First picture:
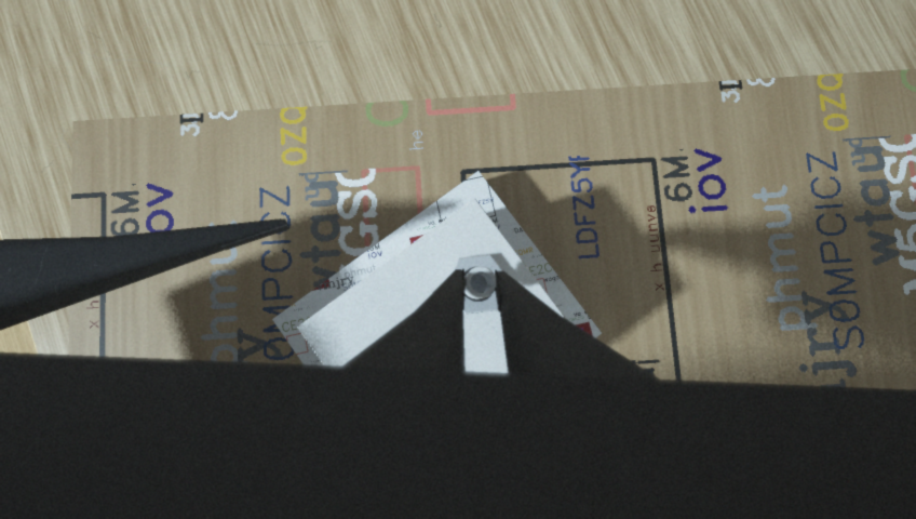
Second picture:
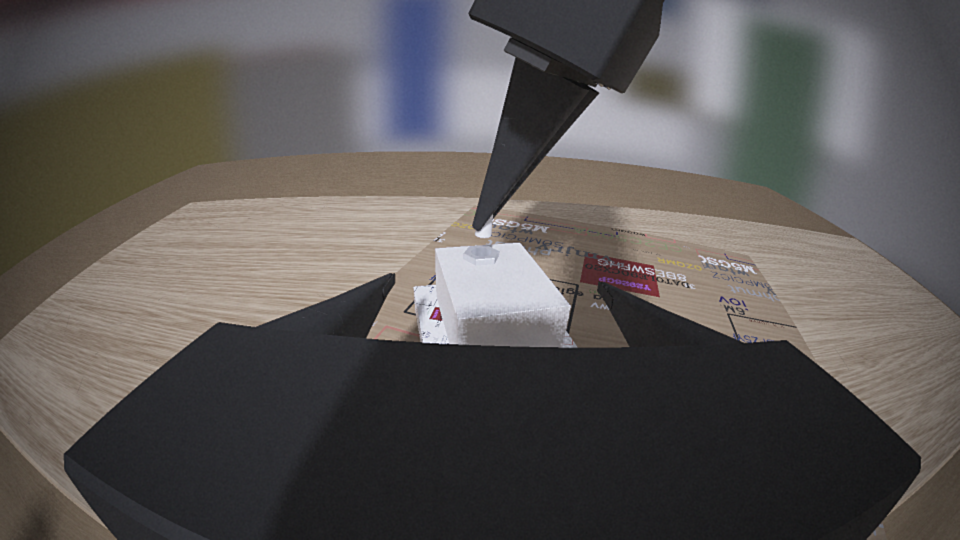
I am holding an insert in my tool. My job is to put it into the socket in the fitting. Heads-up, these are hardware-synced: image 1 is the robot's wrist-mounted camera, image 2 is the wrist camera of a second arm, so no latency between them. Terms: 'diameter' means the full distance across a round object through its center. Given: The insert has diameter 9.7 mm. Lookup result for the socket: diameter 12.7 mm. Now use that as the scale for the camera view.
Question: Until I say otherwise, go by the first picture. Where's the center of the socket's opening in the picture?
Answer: (478, 284)

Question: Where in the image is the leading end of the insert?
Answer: (477, 284)

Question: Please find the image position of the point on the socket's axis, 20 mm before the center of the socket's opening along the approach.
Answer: (481, 279)

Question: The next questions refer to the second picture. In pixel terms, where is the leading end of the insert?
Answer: (483, 234)

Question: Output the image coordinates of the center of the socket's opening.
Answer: (481, 251)

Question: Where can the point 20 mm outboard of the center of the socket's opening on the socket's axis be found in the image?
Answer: (482, 221)

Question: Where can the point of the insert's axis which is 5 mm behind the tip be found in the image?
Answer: (483, 226)

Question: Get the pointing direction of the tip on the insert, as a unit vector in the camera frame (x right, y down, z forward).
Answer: [-0.08, 0.89, 0.45]

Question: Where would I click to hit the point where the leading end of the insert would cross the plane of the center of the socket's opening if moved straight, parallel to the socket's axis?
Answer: (482, 252)

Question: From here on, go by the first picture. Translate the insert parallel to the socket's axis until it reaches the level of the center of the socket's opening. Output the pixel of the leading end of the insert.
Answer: (475, 286)

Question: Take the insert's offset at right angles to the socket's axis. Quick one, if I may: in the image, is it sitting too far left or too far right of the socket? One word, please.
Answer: left

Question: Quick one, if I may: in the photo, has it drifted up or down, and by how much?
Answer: Down, 1 mm

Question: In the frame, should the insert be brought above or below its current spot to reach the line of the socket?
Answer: Above
